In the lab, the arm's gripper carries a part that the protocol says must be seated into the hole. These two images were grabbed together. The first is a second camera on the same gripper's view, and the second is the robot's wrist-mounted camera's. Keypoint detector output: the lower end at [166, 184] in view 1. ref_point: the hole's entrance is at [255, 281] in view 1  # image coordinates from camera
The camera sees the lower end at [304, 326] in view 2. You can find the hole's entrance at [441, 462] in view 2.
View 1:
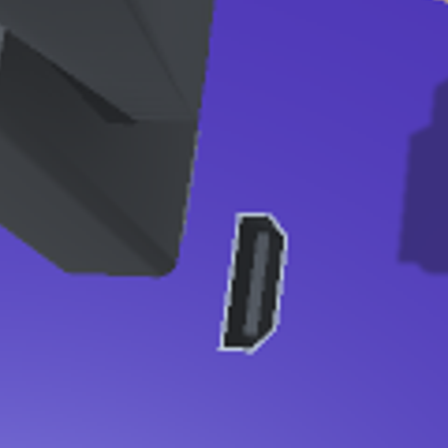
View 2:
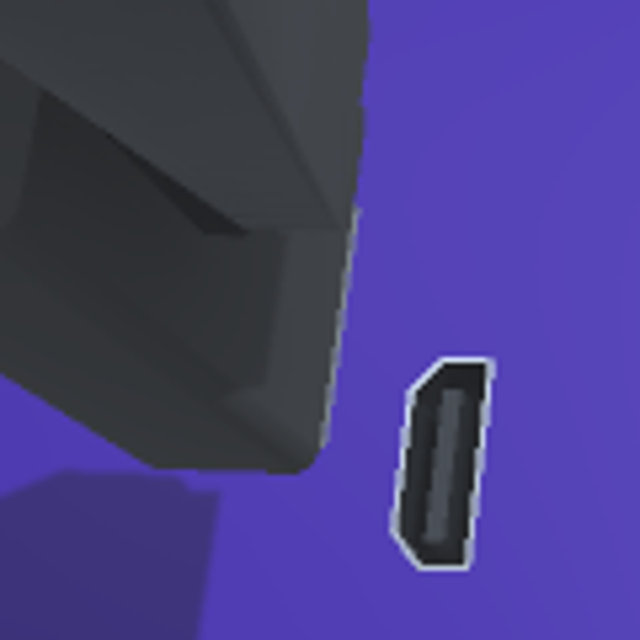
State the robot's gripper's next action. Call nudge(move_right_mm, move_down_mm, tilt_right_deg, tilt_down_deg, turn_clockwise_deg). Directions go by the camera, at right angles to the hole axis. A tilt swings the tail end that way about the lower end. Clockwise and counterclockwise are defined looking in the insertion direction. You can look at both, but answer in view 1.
nudge(0.0, 0.1, 0, 0, 0)
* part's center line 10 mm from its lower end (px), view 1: [133, 148]
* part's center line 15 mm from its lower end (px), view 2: [222, 246]
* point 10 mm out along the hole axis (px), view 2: [409, 429]
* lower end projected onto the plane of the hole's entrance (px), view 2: [441, 463]
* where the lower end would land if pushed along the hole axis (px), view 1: [255, 280]
